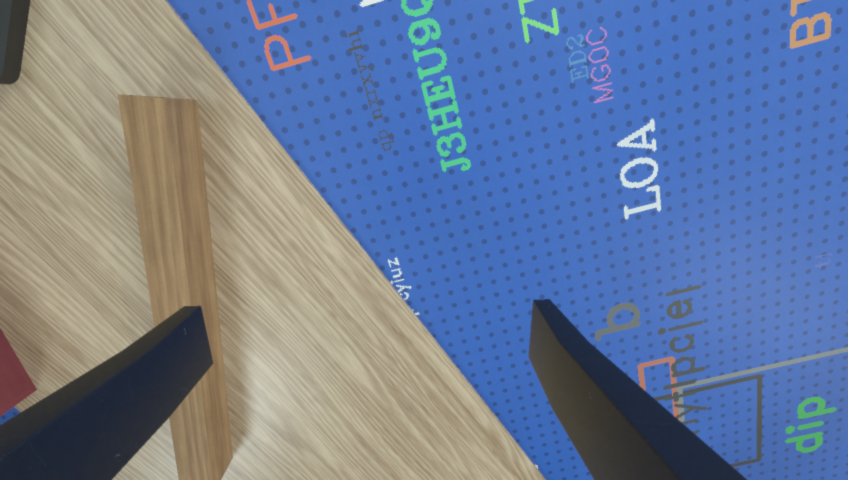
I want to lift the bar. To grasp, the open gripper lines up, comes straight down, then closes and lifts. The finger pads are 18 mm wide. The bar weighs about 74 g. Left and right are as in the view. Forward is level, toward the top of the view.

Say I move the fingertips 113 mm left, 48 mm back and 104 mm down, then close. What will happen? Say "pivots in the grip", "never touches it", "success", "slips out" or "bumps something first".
success

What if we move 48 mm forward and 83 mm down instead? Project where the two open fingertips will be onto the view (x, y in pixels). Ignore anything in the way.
[285, 135] and [487, 133]

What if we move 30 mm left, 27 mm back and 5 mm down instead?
[133, 405] and [422, 399]

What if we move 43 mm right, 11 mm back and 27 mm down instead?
[375, 319] and [627, 315]

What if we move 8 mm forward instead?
[202, 310] and [532, 304]

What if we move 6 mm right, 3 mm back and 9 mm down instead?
[246, 326] and [543, 321]

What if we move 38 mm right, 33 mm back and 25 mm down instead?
[362, 375] and [606, 370]
